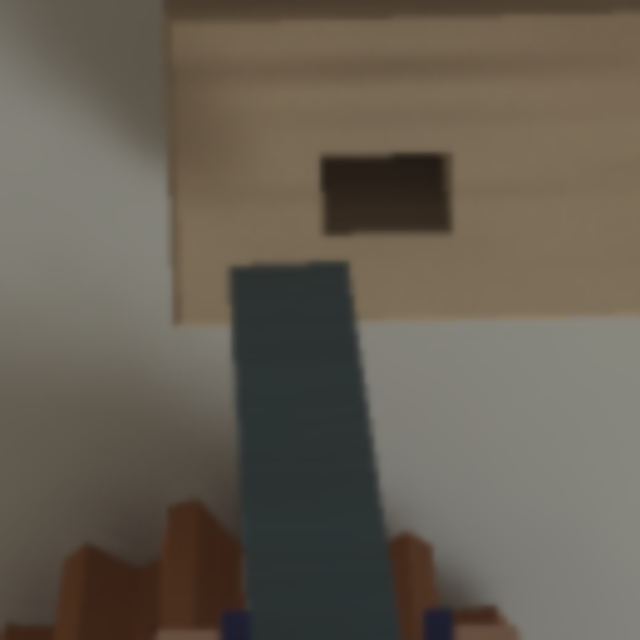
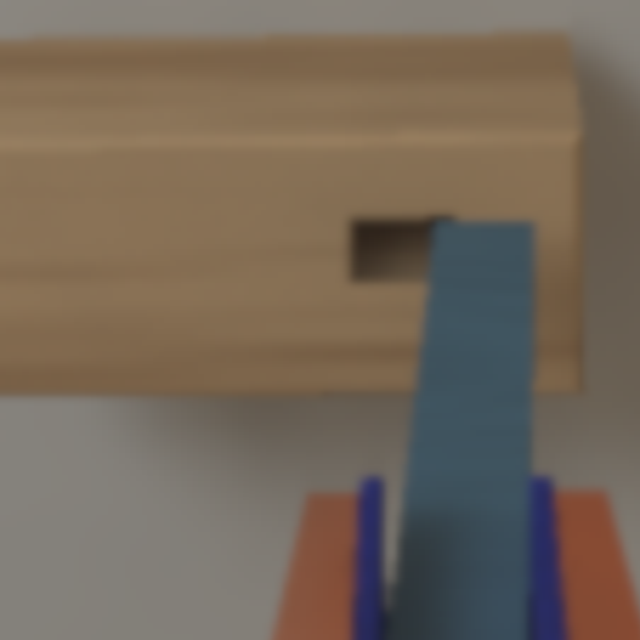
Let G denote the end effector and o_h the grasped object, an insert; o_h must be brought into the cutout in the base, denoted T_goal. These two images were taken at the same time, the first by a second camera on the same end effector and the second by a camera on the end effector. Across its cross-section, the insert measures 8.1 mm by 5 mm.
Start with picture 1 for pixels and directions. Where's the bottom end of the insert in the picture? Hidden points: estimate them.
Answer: (289, 295)
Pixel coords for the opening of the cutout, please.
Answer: (386, 194)
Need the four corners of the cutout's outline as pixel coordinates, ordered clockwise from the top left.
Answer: (320, 155), (451, 152), (452, 232), (322, 235)
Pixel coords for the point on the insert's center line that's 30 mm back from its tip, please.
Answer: (315, 570)
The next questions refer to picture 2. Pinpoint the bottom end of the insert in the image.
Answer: (485, 250)
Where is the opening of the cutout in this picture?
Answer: (402, 250)
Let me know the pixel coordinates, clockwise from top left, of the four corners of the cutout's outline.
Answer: (347, 217), (456, 216), (457, 282), (349, 283)
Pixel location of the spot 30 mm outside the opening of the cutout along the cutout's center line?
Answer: (392, 452)
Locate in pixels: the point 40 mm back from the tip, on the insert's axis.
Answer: (466, 531)
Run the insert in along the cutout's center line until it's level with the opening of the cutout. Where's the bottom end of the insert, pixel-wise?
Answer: (484, 208)
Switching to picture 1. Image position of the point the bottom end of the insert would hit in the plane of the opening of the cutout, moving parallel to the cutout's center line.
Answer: (288, 245)
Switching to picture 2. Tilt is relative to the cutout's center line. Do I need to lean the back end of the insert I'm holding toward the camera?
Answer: No.
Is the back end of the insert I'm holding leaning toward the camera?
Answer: Yes.
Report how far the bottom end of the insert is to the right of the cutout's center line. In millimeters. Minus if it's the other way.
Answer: 6.9
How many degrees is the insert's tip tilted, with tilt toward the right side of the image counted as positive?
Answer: 2.5°
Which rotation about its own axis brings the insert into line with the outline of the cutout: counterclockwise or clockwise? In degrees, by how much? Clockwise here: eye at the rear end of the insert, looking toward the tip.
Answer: 0.0 degrees
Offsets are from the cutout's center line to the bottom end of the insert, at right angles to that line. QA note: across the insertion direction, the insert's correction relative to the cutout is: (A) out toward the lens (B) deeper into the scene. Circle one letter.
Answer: B
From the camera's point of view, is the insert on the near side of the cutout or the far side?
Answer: The near side.
